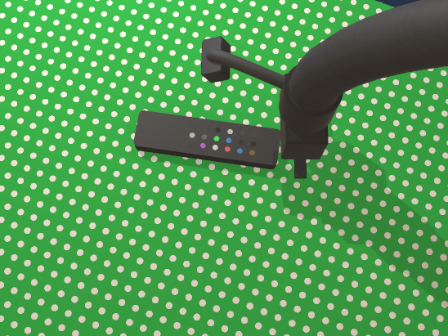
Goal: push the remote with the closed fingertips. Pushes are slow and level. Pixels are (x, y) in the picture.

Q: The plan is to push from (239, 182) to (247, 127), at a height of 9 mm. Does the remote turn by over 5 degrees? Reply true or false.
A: true
